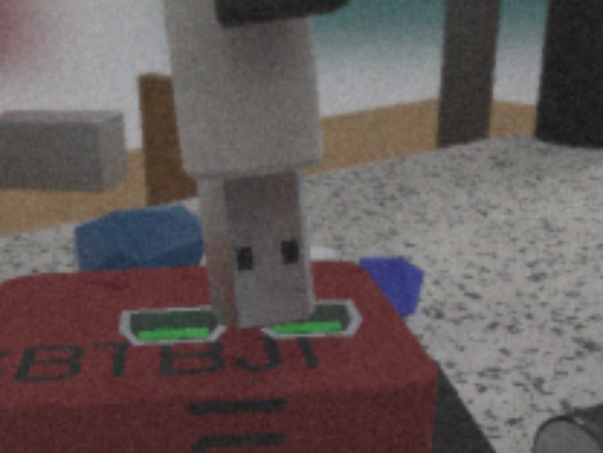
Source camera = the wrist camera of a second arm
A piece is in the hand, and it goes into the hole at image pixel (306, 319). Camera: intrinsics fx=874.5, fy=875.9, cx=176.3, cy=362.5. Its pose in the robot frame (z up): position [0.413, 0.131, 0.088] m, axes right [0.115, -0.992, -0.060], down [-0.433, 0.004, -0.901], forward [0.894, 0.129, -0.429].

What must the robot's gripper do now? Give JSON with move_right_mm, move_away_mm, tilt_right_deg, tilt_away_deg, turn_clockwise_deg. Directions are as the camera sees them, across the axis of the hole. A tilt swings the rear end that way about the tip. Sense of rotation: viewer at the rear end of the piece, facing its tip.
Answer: {"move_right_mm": 3.5, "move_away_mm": 7.8, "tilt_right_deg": 5, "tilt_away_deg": -5, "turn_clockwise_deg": 5}

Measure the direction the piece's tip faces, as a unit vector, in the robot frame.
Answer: [-0.14, -0.09, -0.99]

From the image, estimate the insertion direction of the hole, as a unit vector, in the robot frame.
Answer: [-0.05, 0.01, -1.00]

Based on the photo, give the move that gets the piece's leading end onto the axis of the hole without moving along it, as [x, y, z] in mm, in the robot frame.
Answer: [7.8, -3.5, -0.4]

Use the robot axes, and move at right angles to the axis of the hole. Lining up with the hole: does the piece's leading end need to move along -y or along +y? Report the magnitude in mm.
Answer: 3.5 mm -y

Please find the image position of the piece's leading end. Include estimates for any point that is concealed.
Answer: (265, 316)

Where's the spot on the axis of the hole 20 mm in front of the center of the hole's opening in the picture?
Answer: (308, 91)

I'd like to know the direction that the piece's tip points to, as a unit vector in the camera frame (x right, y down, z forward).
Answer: [0.13, 0.95, 0.28]

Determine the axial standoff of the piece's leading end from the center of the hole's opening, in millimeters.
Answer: 3.1

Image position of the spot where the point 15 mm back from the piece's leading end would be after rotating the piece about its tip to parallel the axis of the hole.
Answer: (264, 130)

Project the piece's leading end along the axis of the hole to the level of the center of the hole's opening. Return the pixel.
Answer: (266, 351)
